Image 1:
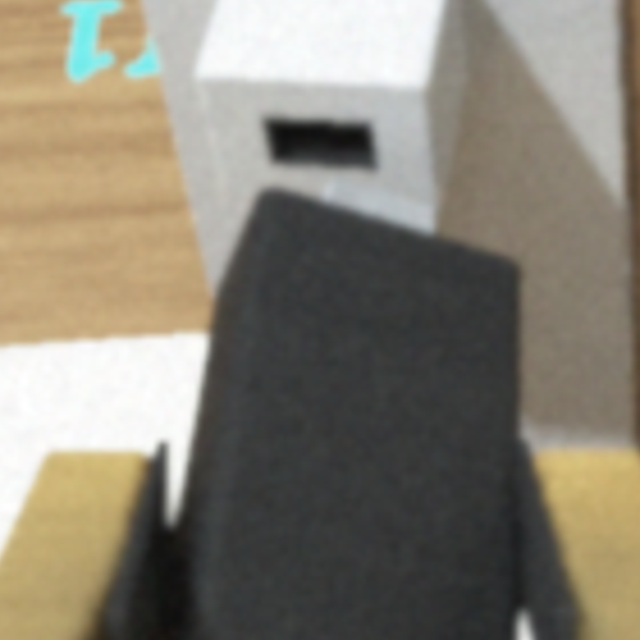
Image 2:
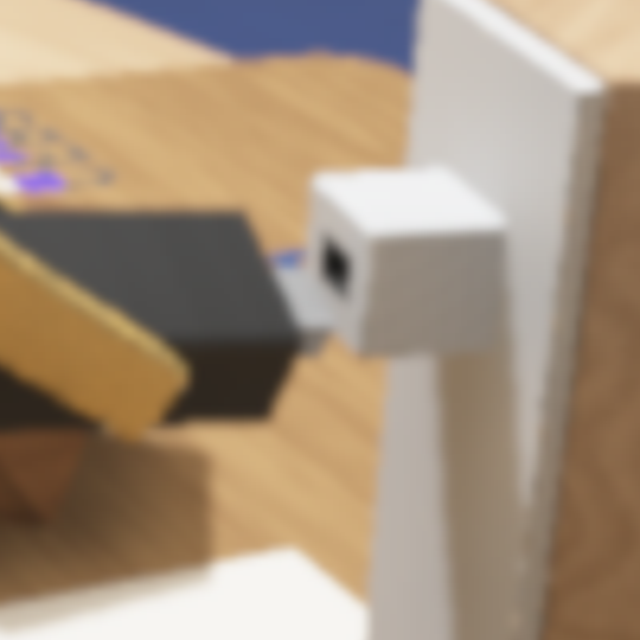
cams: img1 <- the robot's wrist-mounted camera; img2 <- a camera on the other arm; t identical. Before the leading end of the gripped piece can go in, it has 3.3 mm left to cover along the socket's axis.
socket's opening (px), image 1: (320, 143)
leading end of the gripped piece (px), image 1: (373, 213)
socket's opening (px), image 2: (335, 267)
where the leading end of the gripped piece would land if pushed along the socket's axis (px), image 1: (380, 177)
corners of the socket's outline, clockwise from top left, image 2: (323, 229), (352, 257), (348, 306), (319, 276)
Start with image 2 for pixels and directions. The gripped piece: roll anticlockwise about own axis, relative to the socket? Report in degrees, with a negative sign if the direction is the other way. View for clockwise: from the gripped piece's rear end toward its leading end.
-24
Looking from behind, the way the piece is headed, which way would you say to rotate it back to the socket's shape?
Counterclockwise.
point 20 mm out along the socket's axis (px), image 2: (140, 279)
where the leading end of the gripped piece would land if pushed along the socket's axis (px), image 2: (347, 312)
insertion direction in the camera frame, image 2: [0.92, -0.10, 0.37]
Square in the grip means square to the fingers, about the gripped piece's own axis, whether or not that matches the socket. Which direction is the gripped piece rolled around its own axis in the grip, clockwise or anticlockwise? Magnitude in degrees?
19 deg clockwise
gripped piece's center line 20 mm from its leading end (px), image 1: (350, 443)
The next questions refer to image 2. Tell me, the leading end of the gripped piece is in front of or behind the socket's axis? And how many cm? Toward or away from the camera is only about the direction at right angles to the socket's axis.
0.25 cm in front
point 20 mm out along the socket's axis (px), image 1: (261, 379)
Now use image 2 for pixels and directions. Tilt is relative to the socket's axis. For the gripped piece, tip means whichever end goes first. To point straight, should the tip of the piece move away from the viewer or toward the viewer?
toward
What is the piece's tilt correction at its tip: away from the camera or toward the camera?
The tip needs 8° toward the camera.
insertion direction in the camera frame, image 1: [0.18, -0.61, 0.77]
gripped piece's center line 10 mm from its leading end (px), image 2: (223, 316)
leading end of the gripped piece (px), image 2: (316, 314)
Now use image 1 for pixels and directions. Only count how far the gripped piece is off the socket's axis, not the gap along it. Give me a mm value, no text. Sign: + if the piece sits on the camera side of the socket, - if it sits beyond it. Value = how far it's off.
-2.0
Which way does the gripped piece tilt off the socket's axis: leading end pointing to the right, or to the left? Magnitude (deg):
4 deg left
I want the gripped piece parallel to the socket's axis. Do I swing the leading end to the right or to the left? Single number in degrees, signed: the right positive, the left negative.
4
